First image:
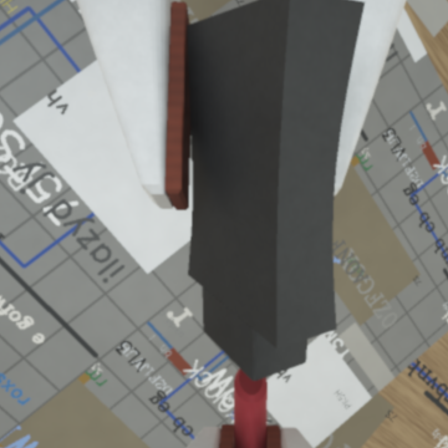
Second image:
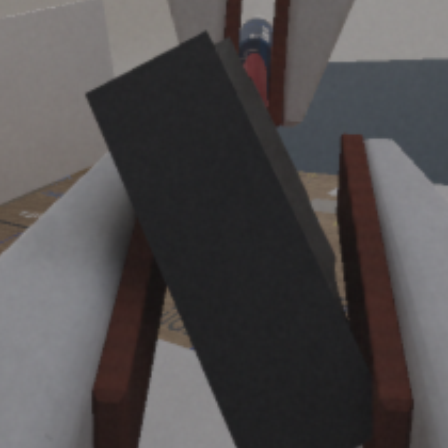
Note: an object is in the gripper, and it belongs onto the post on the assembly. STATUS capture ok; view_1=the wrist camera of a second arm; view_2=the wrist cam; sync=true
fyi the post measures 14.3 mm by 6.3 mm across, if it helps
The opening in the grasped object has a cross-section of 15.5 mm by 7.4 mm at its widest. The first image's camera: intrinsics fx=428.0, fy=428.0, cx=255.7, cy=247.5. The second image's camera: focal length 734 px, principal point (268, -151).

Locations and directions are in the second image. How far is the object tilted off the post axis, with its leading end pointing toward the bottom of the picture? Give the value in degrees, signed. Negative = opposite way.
7

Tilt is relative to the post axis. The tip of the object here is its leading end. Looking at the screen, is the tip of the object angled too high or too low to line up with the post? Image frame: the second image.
Too low

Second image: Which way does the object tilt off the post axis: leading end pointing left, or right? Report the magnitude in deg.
0°

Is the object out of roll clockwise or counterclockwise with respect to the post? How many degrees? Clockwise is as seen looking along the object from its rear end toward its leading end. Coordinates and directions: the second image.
Counterclockwise, 29°

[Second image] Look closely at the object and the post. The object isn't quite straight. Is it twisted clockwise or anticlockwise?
anticlockwise

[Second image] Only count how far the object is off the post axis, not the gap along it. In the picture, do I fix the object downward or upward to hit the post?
Fix it downward in the picture.

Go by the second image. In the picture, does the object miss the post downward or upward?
It misses upward in the picture.

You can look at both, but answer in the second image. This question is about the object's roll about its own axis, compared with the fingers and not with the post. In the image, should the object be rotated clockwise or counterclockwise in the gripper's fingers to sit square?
clockwise
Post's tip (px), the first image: (250, 377)
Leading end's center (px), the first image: (251, 346)
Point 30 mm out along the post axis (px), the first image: (252, 219)
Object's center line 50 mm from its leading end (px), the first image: (256, 39)
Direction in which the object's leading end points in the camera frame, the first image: [-0.02, 0.95, 0.32]
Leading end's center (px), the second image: (246, 152)
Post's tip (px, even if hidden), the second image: (247, 154)
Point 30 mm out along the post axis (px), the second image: (240, 227)
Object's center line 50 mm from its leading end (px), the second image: (233, 240)
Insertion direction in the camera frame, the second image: [0.00, 0.13, 0.99]
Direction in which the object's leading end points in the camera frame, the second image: [-0.01, 0.26, 0.97]
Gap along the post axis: 7 mm
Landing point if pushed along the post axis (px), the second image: (247, 139)
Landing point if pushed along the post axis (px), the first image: (251, 383)
